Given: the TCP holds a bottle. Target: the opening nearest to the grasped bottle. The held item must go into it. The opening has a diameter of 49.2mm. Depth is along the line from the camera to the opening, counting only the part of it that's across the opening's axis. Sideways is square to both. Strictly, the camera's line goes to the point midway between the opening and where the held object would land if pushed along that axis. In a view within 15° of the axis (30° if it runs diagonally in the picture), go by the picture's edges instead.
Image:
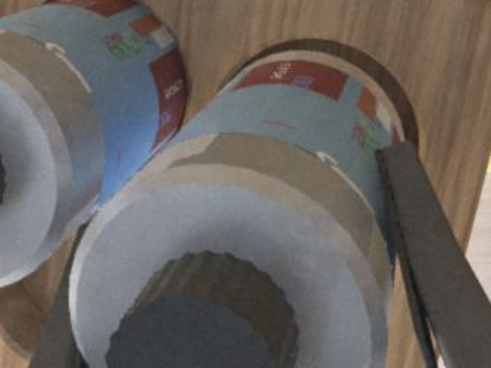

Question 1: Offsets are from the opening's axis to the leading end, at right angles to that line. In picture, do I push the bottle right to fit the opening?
Yes
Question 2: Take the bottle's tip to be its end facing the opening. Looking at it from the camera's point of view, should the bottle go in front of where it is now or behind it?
front
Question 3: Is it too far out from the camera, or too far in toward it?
Too far out from the camera, 0.9 mm.
